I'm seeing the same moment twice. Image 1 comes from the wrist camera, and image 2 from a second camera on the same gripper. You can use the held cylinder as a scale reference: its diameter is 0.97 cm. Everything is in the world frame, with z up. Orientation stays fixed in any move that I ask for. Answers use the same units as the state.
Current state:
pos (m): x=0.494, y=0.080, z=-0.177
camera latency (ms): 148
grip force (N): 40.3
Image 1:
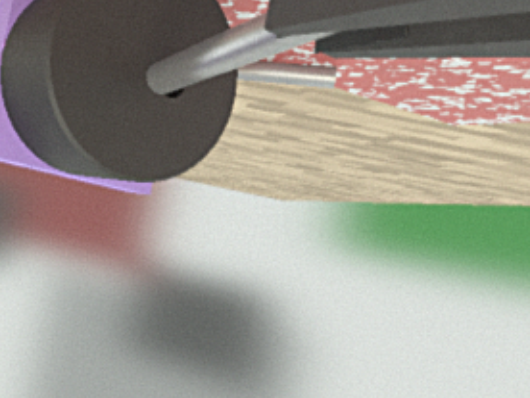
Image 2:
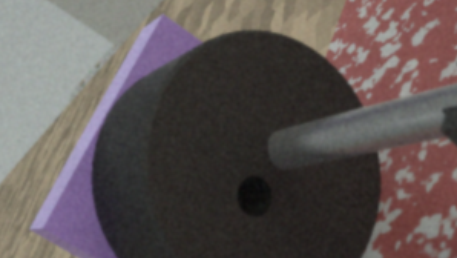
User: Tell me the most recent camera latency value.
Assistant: 148 ms

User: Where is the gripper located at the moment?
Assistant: x=0.494, y=0.080, z=-0.177
